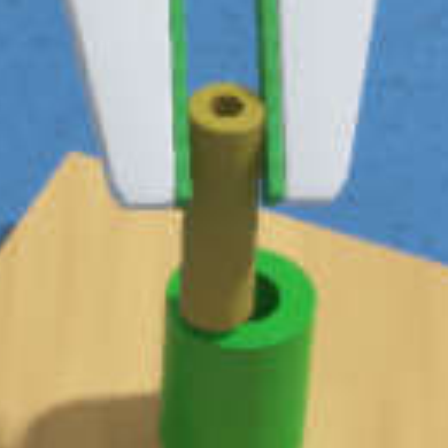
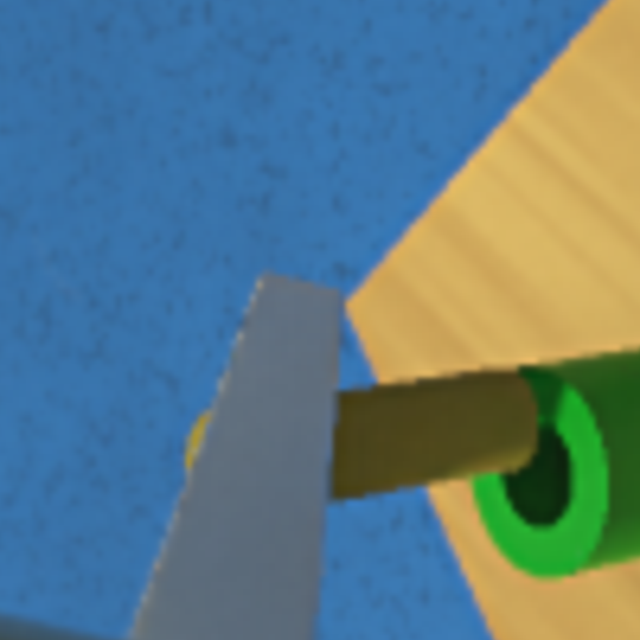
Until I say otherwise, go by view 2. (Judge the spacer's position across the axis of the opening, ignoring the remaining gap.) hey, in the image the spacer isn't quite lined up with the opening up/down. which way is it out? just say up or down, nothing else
up

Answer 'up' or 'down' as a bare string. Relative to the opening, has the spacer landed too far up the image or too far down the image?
up

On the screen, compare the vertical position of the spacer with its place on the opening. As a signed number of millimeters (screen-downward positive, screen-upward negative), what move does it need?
+3.6 mm
